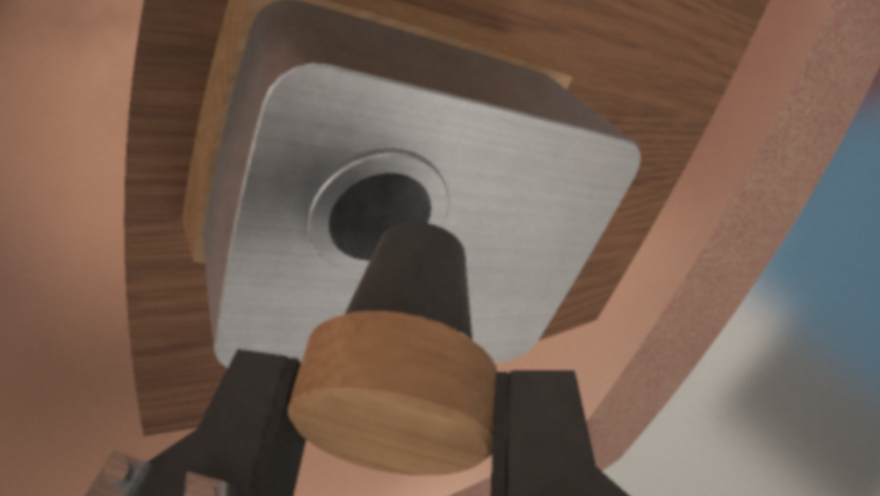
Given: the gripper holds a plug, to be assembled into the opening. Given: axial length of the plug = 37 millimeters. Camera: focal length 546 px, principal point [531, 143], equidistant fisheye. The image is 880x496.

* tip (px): [422, 252]
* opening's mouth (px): [381, 219]
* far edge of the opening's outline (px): [399, 253]
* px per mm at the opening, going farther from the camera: 3.8
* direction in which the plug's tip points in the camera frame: [0.00, -0.59, 0.81]
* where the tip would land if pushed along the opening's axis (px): [399, 211]
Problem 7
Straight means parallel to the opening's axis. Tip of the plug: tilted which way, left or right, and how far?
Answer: 29.3° to the right
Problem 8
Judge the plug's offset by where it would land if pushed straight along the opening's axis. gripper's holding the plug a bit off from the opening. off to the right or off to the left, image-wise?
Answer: to the right
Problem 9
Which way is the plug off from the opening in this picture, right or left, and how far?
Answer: Right, 4.0 mm
